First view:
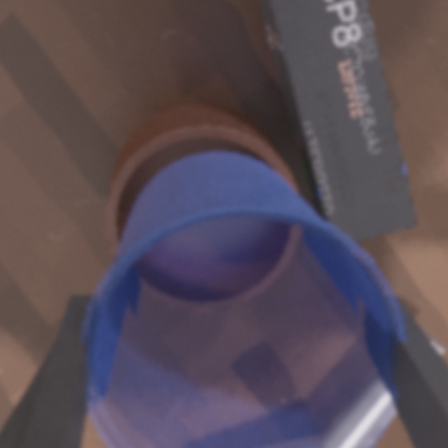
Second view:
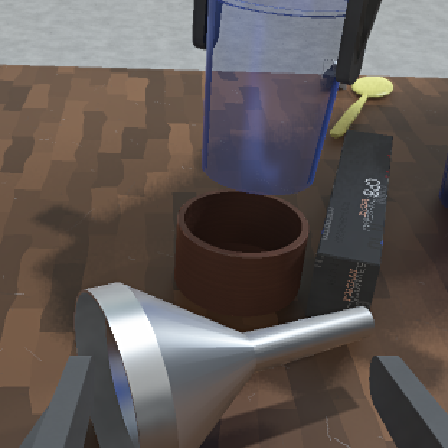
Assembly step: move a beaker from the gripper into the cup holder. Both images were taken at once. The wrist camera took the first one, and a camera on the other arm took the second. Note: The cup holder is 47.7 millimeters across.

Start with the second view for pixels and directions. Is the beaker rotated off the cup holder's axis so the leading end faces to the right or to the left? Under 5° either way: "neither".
neither
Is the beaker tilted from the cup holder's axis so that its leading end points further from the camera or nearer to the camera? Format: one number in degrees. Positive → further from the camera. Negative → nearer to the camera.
-3.4
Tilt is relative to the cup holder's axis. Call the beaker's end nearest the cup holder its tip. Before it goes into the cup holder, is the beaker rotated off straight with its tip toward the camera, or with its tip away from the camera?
It's rotated with its tip toward the camera.
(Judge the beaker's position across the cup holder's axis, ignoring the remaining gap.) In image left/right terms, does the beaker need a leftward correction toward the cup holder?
Yes
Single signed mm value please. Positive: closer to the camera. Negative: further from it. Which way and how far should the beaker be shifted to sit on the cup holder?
2.3
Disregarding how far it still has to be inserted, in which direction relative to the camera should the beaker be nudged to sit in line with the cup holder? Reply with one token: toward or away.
toward
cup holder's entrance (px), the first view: x=203, y=222
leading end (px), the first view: x=216, y=240
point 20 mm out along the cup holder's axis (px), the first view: x=207, y=250
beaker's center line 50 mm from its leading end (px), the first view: x=234, y=324
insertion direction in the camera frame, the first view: [0.00, -0.29, 0.96]
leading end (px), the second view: x=257, y=170
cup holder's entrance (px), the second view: x=242, y=220
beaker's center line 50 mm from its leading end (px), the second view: x=277, y=40
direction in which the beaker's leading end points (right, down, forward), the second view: [-0.08, 0.86, 0.50]
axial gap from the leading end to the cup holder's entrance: 21.7 mm
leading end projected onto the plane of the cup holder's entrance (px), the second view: x=251, y=218
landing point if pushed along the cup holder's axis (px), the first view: x=211, y=209
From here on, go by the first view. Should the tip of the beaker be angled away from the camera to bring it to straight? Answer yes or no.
no
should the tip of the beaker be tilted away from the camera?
no
